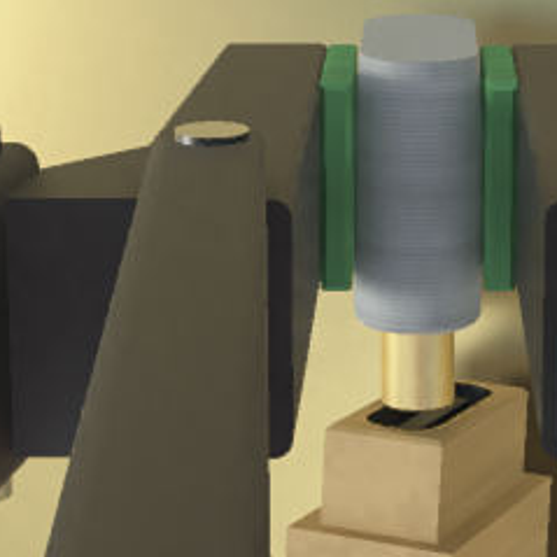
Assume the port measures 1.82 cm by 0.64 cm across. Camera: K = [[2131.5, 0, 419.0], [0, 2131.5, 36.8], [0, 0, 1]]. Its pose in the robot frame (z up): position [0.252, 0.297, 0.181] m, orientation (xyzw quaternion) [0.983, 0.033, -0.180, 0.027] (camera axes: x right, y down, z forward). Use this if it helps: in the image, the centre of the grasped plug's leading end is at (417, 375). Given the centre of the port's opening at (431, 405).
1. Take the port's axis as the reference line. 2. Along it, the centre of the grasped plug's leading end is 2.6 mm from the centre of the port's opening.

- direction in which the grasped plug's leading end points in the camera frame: [0.00, 0.98, 0.18]
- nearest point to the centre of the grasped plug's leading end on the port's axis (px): (433, 374)
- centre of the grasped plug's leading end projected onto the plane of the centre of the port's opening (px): (416, 406)
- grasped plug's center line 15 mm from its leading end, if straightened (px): (427, 196)
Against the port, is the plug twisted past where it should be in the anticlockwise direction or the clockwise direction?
anticlockwise
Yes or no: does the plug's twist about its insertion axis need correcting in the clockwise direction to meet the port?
Yes
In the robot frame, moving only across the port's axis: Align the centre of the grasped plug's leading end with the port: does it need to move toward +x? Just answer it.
yes
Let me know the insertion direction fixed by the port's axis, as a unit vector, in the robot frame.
[0.00, -1.00, 0.00]
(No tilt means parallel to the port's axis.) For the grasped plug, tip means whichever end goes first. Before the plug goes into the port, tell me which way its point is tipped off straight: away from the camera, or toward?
Away
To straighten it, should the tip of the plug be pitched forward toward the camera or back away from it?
The tip should be pitched forward toward the camera.
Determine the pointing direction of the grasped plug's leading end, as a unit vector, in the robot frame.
[0.01, -0.99, -0.13]
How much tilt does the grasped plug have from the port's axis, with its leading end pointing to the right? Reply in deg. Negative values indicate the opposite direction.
3
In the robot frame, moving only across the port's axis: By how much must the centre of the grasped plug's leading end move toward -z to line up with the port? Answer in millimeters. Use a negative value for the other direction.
1
